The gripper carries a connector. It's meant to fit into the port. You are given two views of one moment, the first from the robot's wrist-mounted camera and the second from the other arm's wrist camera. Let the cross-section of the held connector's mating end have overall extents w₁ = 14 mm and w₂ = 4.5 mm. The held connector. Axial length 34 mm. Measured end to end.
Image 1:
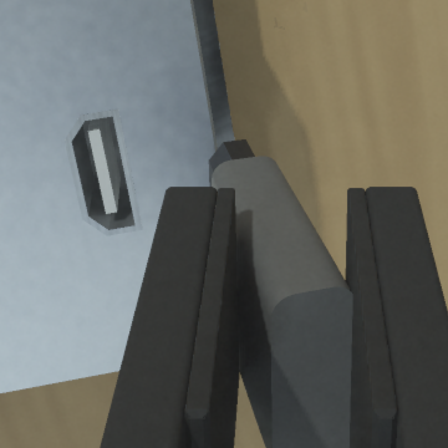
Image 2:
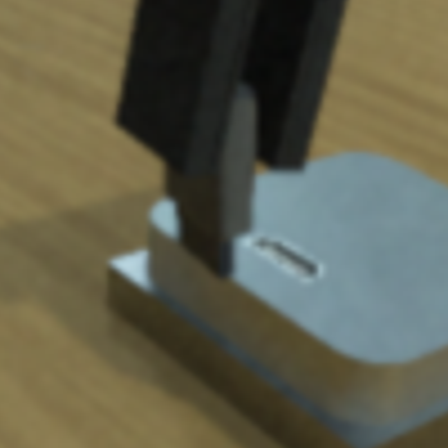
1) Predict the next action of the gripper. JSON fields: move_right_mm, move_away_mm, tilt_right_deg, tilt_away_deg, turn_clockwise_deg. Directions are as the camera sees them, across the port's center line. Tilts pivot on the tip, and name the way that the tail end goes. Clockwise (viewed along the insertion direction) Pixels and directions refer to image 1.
{"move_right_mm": -14.8, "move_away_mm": -1.9, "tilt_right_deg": -9, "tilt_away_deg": 1, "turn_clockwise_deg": -7}
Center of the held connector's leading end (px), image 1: (228, 193)
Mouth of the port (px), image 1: (102, 175)
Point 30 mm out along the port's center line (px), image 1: (76, 346)
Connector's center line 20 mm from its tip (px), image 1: (271, 291)
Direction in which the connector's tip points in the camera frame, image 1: [-0.28, -0.28, 0.92]
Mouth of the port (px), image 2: (286, 256)
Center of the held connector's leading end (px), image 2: (209, 257)
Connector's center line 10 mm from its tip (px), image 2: (208, 207)
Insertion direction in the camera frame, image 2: [-0.09, 0.88, 0.46]
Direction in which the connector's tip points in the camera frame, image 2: [0.03, 0.84, 0.54]
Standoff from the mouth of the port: 1.4 mm
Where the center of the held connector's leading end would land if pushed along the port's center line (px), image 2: (208, 264)
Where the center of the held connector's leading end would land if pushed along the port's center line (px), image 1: (227, 187)
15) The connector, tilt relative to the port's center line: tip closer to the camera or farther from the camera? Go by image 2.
Farther
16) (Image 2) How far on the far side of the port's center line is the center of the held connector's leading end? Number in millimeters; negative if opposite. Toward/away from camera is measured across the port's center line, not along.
-7.0
